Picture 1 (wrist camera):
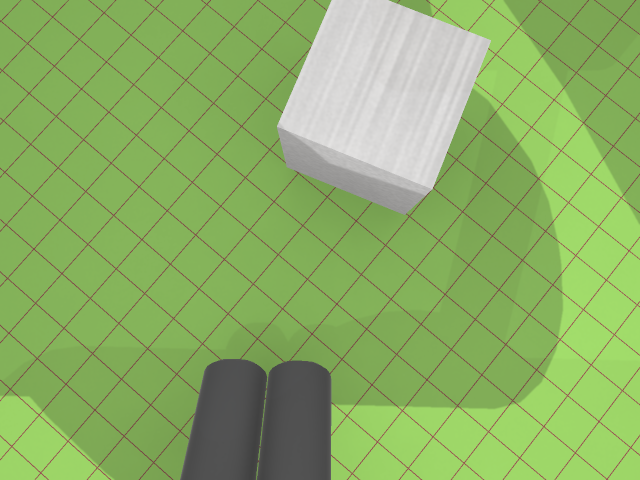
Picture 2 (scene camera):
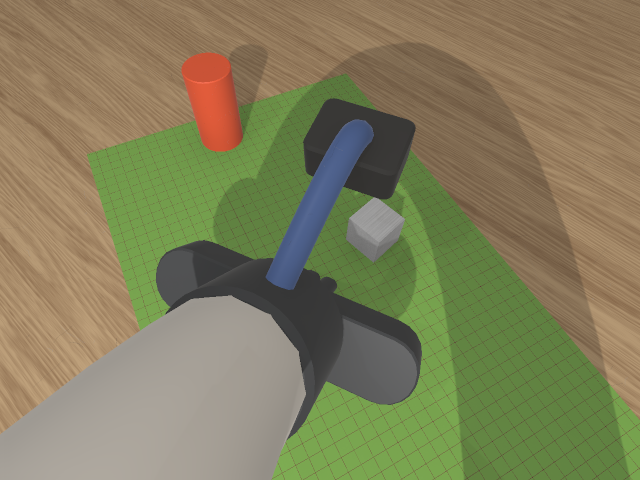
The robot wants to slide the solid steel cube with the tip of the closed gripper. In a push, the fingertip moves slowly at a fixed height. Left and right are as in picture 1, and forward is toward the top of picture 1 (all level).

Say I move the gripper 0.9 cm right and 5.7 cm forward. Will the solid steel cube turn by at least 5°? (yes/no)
yes

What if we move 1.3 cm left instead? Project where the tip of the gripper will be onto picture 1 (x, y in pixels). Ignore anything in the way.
(203, 372)
